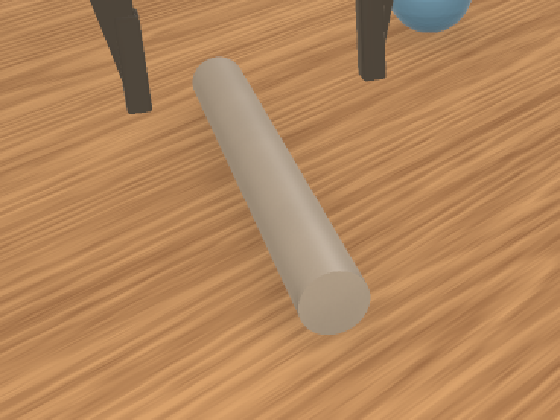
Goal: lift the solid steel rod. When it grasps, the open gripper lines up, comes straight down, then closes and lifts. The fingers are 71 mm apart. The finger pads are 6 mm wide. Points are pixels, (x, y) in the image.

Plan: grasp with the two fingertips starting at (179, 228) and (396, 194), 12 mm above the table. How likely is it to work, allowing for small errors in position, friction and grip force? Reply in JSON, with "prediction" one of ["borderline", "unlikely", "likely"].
{"prediction": "borderline"}
